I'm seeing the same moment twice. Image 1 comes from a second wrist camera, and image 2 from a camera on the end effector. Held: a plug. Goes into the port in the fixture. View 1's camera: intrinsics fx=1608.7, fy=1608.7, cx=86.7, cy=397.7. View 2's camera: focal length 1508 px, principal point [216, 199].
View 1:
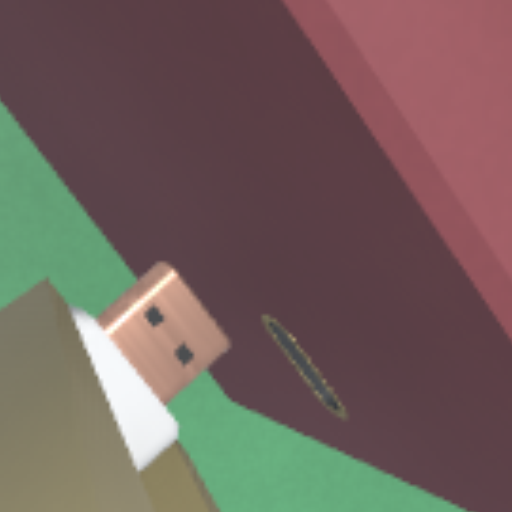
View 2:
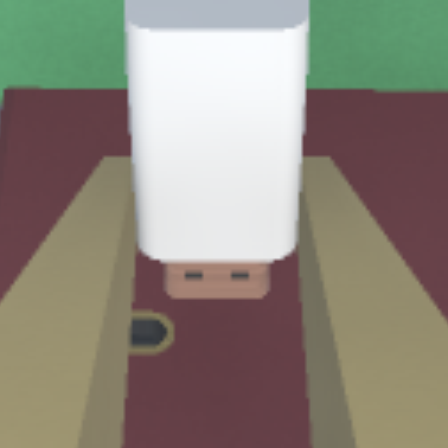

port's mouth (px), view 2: [113, 332]

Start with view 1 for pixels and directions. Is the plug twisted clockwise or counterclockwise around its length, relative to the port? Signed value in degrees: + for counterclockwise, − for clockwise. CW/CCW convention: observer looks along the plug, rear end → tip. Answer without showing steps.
0
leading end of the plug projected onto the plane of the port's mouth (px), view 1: [227, 275]
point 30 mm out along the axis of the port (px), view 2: [93, 62]

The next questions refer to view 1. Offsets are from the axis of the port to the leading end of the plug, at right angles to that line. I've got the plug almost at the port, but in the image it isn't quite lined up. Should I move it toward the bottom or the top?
bottom

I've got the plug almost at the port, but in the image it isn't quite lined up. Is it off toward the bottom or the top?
top
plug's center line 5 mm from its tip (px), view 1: [145, 348]
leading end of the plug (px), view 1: [197, 302]
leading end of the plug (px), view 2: [216, 289]
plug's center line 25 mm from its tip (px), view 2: [216, 62]
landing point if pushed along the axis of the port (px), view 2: [216, 311]
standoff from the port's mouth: 3 mm
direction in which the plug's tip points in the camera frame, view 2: [0.00, 0.67, 0.75]
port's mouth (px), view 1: [304, 366]
